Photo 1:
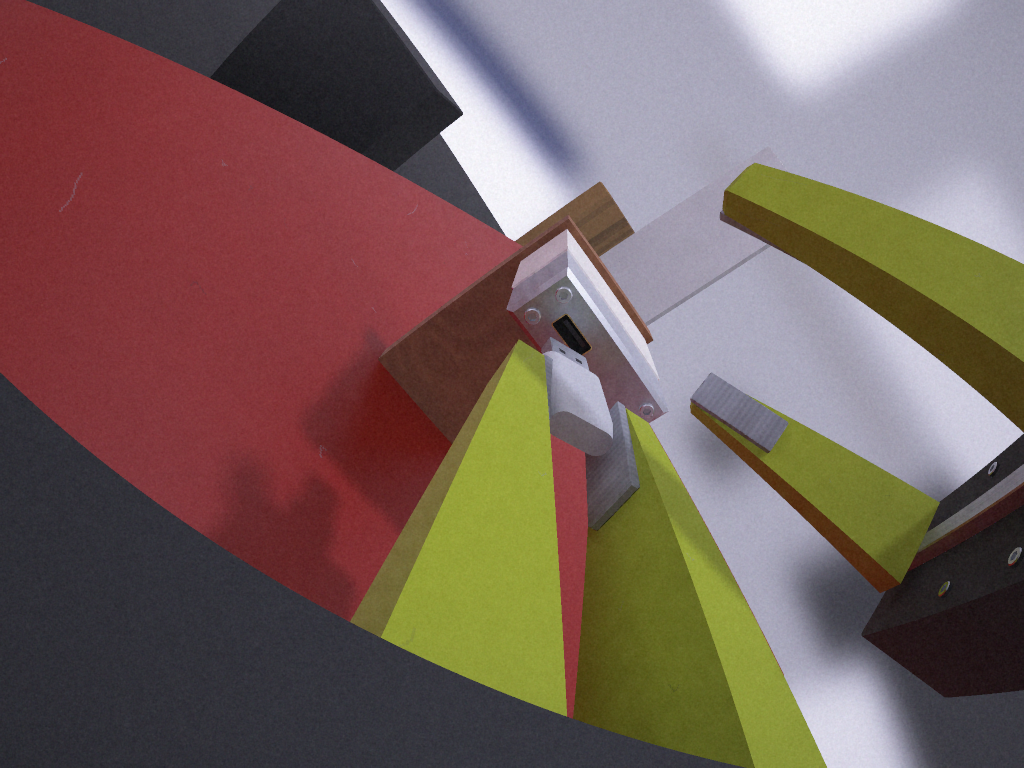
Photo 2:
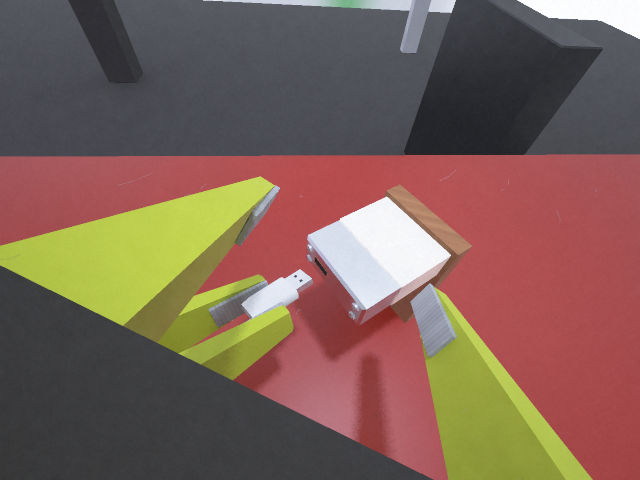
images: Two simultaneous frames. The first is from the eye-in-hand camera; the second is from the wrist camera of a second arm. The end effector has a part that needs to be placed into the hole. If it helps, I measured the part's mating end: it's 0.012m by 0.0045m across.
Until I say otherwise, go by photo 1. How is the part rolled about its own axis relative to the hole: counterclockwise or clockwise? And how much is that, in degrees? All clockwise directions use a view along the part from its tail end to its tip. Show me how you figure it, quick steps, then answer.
Across its tip, its midline runs from [559, 359] to [568, 347]
Matched to the hole, that would run from [557, 357] to [570, 348]
So it's rolled about 20° counterclockwise
Final answer: 20 deg counterclockwise
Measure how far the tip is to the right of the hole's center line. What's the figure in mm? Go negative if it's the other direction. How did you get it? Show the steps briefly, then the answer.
Tip at [563, 353], hole at [572, 336]
Gap along the axis ≈ 9.5 mm
Pushed straight in, it lands at [563, 340]
Its miss has a component of 8.2 px left
Scale that way ≈ 3.48 px/mm
Offset = 8.2 / 3.48 = 2.4 mm
Final answer: -2.4
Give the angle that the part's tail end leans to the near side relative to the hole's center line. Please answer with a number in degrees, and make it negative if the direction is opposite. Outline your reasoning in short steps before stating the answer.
Tip at [563, 353]
30 mm back along its center line: [575, 411]
If it were straight, that would be at [563, 404]
The difference has a component of 8.1 px to the far side
At about 3.98 px/mm, that's 8.1 / 3.98 = 2.0 mm
Its tail end leans asin(2.0 / 30) = 4° that way, so its tip points to the near side
Final answer: -4
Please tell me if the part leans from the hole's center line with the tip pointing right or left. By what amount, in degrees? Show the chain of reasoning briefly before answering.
Tip at [563, 353]
30 mm back along its center line: [575, 411]
If it were straight, that would be at [563, 404]
The difference has a component of 12.7 px right
At about 4.49 px/mm, that's 12.7 / 4.49 = 2.8 mm
Its tail end leans asin(2.8 / 30) = 5° that way, so its tip points left
Final answer: 5 deg left
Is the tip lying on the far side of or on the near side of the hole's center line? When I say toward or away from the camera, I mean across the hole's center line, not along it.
far side
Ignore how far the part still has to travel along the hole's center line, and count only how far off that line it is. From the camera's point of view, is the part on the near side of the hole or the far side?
The far side.
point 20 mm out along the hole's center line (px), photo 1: [572, 363]
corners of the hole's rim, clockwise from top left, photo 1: [551, 324], [566, 314], [591, 348], [577, 357]
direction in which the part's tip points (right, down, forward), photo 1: [-0.01, -0.48, 0.87]
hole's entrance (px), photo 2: [320, 266]
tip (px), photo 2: [306, 276]
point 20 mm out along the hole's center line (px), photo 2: [291, 282]
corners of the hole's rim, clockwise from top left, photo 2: [315, 256], [327, 272], [326, 276], [314, 261]
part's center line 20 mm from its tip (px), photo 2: [278, 294]
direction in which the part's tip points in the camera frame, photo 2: [0.76, -0.45, 0.46]
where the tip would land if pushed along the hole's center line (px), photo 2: [320, 268]
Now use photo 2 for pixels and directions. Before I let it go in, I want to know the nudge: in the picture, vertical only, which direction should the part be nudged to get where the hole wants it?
Up
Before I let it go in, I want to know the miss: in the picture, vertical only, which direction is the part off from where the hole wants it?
Down
